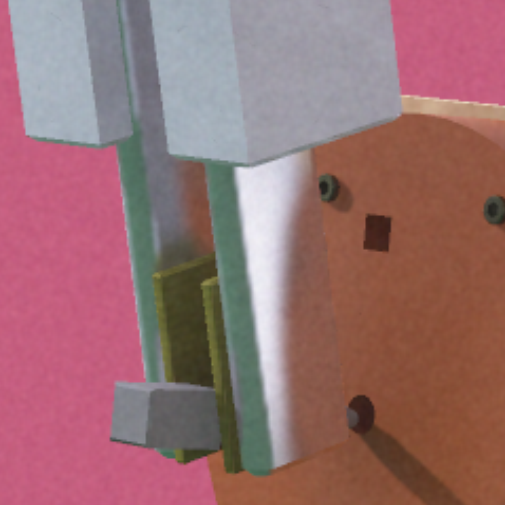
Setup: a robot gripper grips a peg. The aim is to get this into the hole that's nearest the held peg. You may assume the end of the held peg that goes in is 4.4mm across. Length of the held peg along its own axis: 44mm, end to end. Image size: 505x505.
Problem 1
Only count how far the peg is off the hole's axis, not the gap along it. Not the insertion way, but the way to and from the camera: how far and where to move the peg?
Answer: 1 mm closer to the camera

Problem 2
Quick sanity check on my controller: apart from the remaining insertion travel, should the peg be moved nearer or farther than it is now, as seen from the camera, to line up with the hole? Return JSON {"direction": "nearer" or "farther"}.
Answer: {"direction": "nearer"}

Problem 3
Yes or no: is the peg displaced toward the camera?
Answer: No
